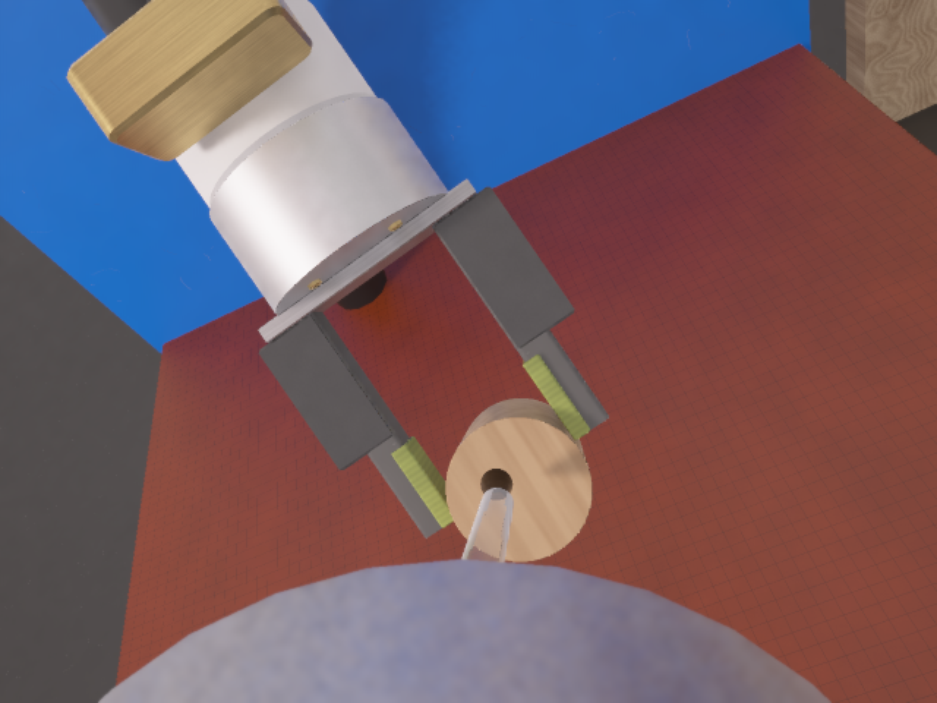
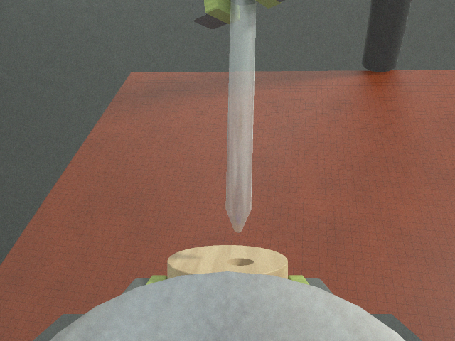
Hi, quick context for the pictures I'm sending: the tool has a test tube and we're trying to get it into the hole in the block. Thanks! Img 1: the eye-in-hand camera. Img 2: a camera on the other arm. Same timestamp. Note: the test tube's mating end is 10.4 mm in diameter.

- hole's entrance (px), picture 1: (496, 484)
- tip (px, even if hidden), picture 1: (499, 495)
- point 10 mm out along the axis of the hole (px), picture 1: (494, 491)
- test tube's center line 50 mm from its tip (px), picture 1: (486, 549)
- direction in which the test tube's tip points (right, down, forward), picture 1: [0.11, -0.08, 0.99]
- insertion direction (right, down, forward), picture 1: [0.09, -0.06, 0.99]
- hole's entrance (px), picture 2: (240, 261)
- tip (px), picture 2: (237, 231)
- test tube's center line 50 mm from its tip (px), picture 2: (240, 109)
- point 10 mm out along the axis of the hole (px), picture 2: (240, 237)
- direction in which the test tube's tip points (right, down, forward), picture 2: [-0.02, 1.00, 0.01]
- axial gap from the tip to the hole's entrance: 11.8 mm
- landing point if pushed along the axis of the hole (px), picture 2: (237, 260)
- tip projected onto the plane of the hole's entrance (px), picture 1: (501, 486)
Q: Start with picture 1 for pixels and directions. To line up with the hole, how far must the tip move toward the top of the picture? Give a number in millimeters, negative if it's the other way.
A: 0.8
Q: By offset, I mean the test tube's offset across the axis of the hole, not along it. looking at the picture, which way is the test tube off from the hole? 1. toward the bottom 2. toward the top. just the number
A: 1
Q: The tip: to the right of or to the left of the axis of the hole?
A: right
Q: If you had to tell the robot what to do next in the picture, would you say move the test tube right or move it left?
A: I'd say move it left.
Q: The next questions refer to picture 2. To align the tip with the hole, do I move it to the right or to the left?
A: right
